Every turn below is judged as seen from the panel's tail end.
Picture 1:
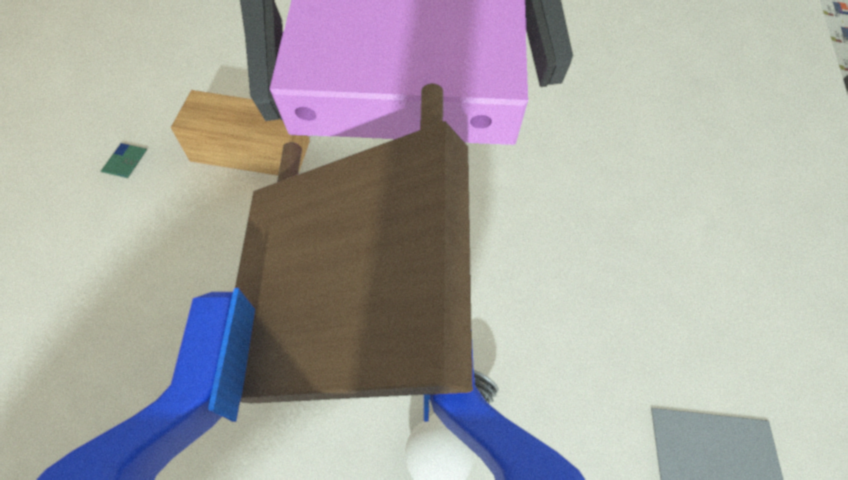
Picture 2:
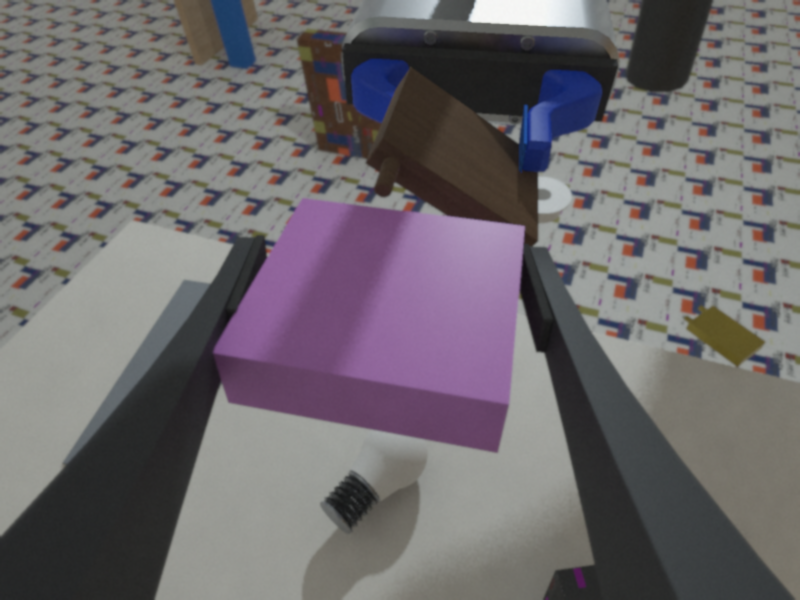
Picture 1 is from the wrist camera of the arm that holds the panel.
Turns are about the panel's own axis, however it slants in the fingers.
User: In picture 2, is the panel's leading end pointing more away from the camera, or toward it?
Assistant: Toward
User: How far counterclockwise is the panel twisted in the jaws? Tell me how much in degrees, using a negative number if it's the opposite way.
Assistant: 32
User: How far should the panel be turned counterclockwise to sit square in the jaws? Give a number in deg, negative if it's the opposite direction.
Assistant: -32
